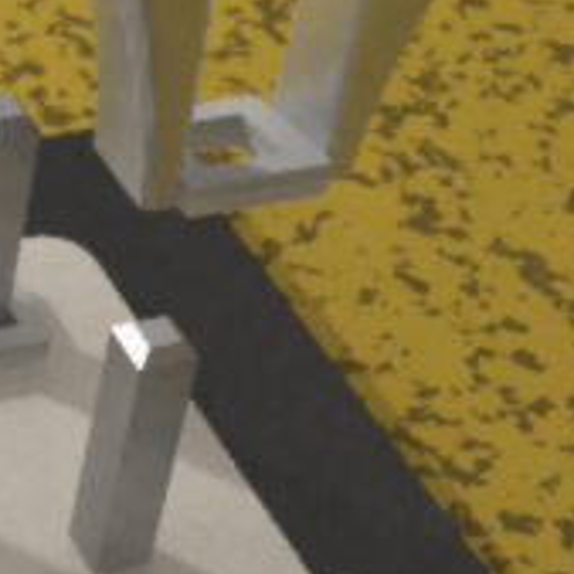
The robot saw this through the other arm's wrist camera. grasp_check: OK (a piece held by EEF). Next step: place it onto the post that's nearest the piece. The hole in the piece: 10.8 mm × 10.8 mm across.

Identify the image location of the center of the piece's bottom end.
(220, 171)

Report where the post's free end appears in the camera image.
(157, 332)

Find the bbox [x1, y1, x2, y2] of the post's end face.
[132, 316, 182, 348]

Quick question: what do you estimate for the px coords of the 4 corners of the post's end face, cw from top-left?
(132, 323), (165, 316), (182, 341), (148, 348)

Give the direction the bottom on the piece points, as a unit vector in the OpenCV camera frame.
[-0.05, 0.85, 0.52]

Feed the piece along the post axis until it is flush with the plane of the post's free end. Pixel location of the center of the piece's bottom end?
(183, 330)

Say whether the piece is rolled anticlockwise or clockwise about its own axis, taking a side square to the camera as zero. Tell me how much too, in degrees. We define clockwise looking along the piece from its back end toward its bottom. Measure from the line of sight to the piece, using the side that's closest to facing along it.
Anticlockwise, 32°

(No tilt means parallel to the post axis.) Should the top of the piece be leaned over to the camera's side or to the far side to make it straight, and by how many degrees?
To the camera's side, 10 degrees.

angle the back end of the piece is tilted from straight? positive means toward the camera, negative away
-10°

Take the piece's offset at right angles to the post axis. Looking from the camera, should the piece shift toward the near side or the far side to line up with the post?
Near side

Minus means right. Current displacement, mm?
-3.0 mm
